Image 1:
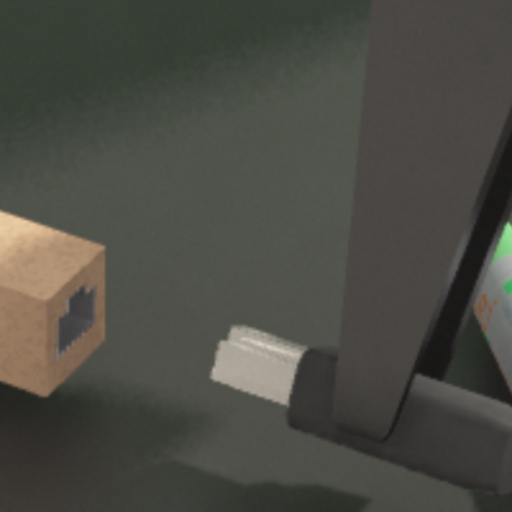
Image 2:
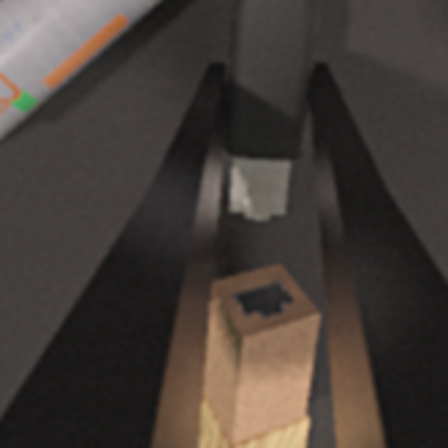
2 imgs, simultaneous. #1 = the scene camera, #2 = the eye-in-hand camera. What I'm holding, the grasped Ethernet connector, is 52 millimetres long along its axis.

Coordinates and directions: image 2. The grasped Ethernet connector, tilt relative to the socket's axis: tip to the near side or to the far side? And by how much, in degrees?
Far side, 0.2°

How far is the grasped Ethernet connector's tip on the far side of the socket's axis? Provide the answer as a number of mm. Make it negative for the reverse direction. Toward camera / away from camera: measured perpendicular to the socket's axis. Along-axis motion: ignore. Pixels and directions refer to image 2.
-2.2

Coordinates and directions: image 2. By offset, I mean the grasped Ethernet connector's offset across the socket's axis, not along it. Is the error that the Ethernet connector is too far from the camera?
No

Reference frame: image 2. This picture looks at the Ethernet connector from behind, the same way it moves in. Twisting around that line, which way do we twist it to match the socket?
Counterclockwise.
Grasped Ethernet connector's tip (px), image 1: [228, 358]
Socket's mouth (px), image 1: [76, 321]
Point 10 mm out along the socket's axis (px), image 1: [126, 339]
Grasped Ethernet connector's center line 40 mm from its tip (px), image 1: [448, 433]
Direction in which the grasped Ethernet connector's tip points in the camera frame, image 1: [-0.85, -0.18, 0.50]
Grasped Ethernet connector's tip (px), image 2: [257, 204]
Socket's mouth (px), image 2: [263, 298]
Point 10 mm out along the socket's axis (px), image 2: [266, 264]
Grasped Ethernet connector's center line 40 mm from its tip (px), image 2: [273, 32]
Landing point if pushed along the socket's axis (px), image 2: [247, 303]
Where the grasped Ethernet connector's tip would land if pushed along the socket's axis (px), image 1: [88, 309]

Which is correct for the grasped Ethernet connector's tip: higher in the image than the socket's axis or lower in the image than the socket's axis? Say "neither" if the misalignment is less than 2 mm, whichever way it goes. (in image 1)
Higher

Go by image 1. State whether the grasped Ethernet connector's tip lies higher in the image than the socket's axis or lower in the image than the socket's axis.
Higher
